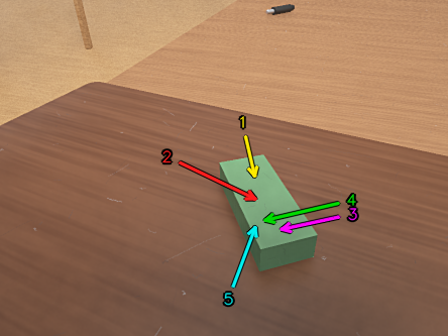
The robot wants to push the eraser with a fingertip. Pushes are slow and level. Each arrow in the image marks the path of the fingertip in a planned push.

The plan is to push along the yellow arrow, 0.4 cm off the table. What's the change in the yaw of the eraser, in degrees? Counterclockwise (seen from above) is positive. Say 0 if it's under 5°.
0
